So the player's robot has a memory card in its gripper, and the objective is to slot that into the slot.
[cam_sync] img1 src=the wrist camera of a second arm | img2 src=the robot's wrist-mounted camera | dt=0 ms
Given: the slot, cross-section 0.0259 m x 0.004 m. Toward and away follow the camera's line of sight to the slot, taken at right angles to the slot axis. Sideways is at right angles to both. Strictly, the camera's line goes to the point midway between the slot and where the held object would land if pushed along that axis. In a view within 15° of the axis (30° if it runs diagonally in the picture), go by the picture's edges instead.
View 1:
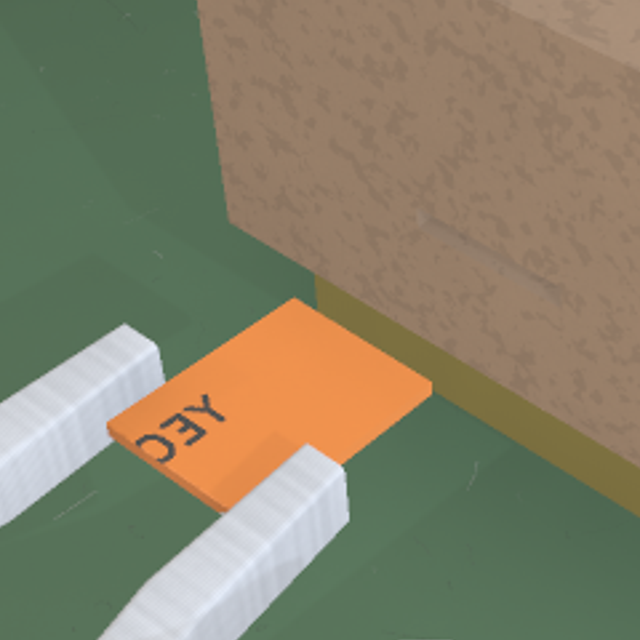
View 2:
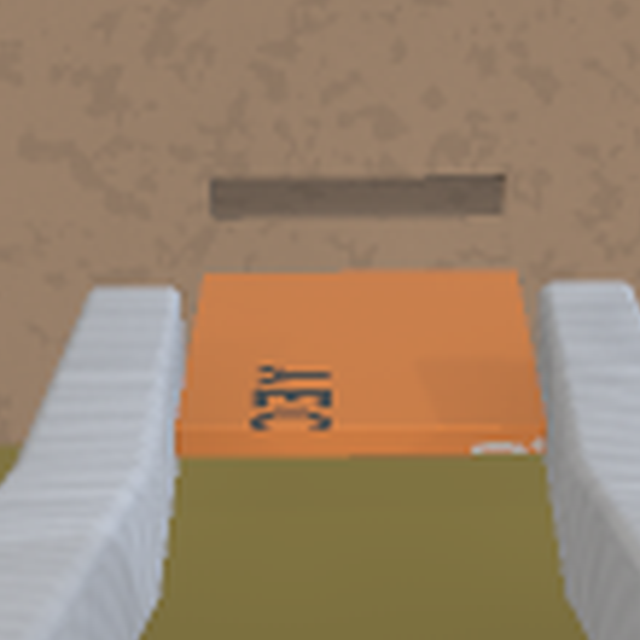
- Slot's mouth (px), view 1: (487, 257)
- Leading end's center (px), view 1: (362, 344)
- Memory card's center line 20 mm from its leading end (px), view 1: (250, 424)
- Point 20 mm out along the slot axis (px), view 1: (392, 337)
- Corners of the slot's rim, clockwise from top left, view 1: (417, 207), (561, 287), (560, 308), (418, 227)
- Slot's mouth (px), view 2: (357, 197)
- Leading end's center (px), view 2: (360, 283)
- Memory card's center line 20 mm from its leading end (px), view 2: (360, 376)
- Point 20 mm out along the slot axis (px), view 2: (358, 293)
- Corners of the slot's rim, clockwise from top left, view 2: (209, 178), (504, 174), (504, 215), (211, 219)
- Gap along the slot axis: 25.8 mm
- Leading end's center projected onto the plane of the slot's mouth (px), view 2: (359, 160)
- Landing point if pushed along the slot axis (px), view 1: (488, 239)

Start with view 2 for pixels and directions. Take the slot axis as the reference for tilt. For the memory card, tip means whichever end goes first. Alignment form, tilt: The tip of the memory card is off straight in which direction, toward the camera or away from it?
The tip is off straight by 6° away from the camera.

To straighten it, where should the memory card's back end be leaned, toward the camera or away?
It should be leaned away from the camera.

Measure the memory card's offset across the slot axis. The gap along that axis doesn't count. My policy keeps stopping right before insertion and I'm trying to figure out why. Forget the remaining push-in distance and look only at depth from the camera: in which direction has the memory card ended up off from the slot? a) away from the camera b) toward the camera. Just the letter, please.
b

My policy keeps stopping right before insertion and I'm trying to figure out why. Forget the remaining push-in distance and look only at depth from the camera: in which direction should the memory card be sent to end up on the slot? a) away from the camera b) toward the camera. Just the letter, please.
a

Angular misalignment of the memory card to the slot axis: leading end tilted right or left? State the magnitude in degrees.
0 degrees

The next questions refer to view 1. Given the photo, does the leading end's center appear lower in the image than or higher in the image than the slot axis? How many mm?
1.8 mm higher

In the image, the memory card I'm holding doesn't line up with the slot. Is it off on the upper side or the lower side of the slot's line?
upper

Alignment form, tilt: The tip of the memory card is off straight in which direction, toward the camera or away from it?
The tip is off straight by 5° away from the camera.
